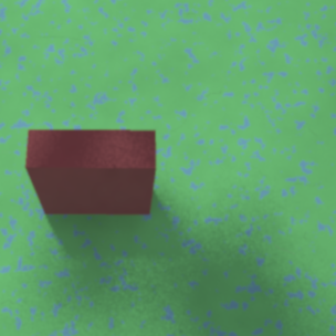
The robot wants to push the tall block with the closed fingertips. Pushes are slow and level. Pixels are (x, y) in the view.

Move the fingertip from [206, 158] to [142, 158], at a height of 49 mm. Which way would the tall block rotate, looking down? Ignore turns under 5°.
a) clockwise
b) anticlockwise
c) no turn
c
